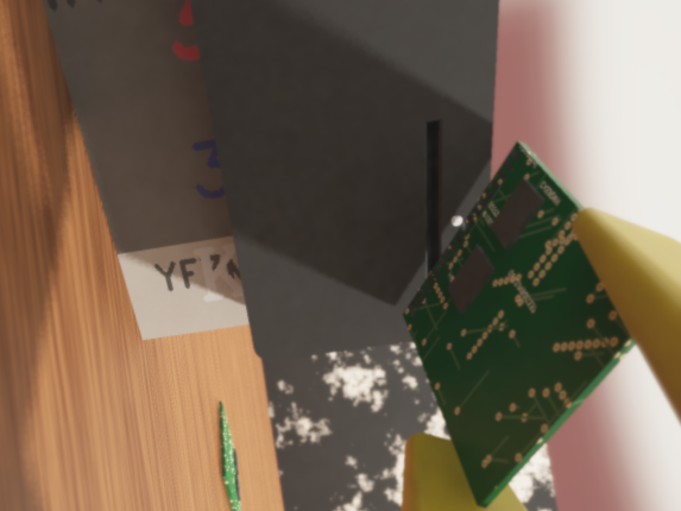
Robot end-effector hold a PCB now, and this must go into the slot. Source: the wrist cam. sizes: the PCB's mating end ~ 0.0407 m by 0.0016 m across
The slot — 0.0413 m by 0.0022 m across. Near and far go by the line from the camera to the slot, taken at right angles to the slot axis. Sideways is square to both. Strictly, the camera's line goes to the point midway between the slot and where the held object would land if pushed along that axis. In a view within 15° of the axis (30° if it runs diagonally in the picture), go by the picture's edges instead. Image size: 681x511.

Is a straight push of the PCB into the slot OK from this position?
No. Twist the PCB 31° counterclockwise, as seen from its tail end. Shift the PCB 3.0 mm left and 4.0 mm towards the camera. Then slide it straight in.
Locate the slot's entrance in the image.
(433, 223)
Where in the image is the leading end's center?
(458, 235)
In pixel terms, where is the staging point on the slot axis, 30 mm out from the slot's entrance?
(483, 316)
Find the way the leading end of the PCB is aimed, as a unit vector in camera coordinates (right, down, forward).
[-0.01, -0.57, 0.82]
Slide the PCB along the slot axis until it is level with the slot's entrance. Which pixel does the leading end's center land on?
(456, 231)
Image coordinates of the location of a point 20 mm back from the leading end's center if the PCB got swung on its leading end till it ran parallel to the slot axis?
(493, 294)
